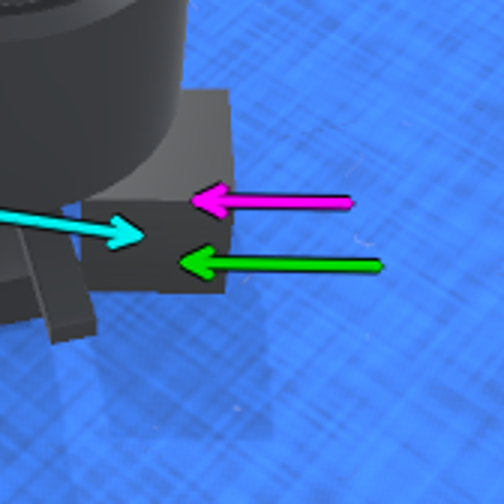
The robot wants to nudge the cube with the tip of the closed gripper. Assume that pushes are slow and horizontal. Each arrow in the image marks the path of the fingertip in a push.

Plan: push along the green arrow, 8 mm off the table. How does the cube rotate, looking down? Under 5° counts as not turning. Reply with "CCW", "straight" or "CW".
CW
